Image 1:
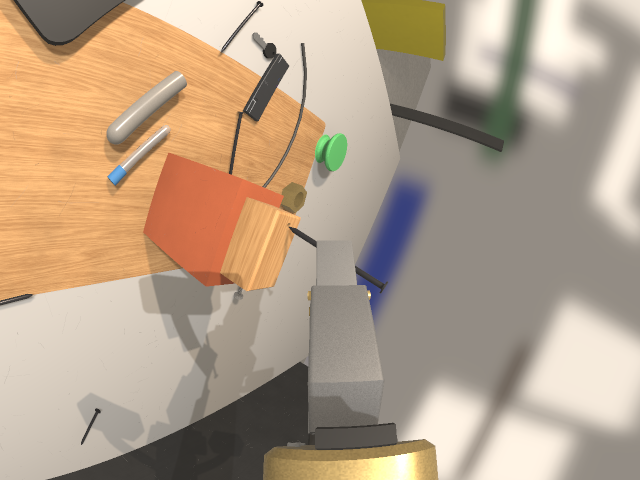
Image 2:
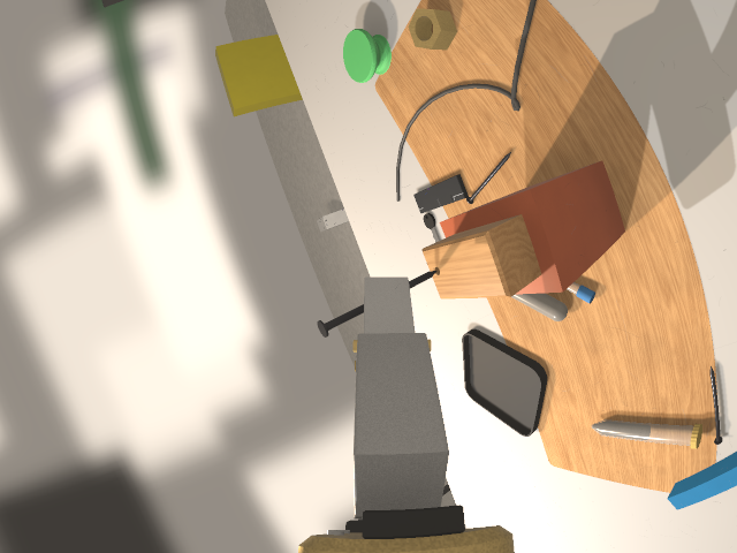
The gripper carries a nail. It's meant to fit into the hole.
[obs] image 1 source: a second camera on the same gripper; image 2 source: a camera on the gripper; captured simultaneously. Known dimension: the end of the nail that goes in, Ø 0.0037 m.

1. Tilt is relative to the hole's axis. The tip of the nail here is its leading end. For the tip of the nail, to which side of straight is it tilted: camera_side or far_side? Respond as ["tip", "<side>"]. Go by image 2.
["tip", "far_side"]

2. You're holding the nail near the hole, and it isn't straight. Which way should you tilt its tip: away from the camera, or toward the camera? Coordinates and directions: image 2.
toward

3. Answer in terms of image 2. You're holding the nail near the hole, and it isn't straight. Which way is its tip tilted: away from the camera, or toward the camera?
away
